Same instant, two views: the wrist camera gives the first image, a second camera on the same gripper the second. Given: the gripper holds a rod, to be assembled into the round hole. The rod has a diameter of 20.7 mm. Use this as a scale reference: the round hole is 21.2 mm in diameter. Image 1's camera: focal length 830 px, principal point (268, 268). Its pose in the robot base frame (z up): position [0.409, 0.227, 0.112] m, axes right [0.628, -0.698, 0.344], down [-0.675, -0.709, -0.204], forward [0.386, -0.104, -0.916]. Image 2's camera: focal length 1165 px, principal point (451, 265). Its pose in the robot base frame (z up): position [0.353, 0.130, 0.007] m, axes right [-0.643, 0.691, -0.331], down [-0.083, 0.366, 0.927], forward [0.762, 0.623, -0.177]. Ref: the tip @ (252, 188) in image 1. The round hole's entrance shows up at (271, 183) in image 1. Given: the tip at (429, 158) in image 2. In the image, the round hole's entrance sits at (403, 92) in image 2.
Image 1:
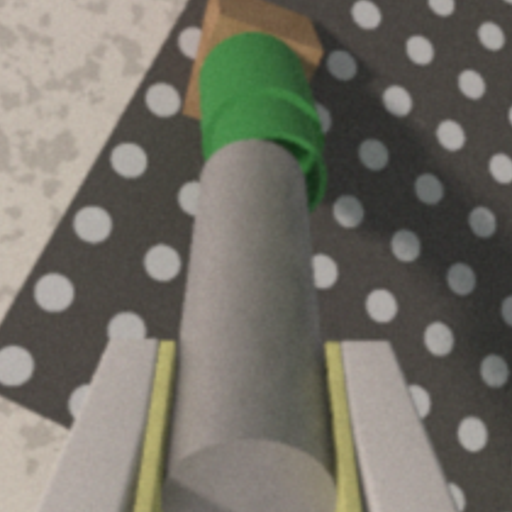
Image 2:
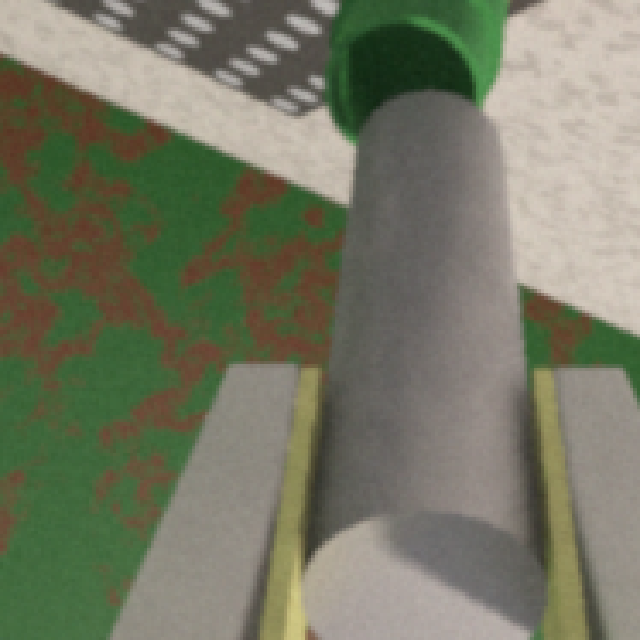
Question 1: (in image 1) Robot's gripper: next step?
Tilt the rod's tail end 4 deg right and 3 deg to the far side, pivoting on its tip. Shift the rod 3.9 mm right and 5.9 mm to the far side. Then slide it straight in.
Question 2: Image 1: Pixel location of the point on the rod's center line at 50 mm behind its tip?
(250, 349)
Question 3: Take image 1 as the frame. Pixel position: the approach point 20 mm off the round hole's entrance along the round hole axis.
(281, 235)
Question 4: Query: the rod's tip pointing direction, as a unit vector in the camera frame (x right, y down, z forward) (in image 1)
[-0.01, -0.55, 0.83]
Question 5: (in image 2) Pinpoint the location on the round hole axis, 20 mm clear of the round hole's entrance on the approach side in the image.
(387, 152)
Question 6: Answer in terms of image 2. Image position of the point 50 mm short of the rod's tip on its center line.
(427, 385)
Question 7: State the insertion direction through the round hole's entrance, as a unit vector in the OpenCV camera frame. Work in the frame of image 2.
[0.07, -0.52, 0.85]
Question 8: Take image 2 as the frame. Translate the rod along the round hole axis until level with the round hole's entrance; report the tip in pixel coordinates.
(435, 126)
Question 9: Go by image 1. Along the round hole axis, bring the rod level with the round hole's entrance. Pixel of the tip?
(248, 162)
